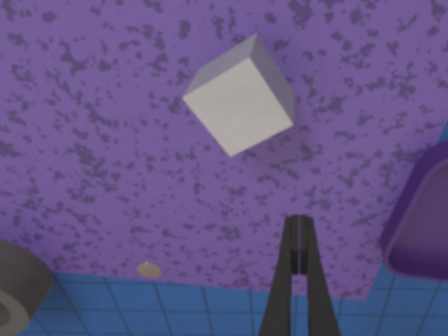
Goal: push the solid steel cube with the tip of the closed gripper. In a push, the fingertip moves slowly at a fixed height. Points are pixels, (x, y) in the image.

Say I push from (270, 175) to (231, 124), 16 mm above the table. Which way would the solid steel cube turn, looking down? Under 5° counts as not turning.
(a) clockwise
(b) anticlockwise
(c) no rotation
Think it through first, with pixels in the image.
In the image, it goes mostly up.
The center of mass is at (243, 95). Projected to the push's height, it's at (245, 89).
The push's line passes left of the center of mass.
Pushing up, left of the center of mass, turns it clockwise.
Answer: a
